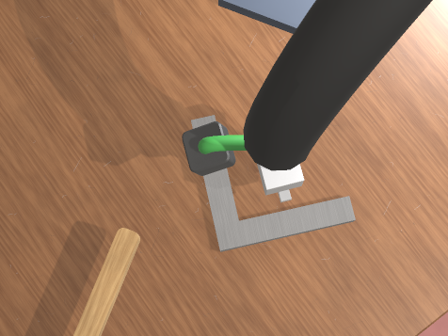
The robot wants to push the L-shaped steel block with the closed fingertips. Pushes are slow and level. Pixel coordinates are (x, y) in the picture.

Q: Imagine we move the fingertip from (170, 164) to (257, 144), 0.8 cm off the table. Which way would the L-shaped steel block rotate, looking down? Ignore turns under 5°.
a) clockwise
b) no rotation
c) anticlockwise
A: a
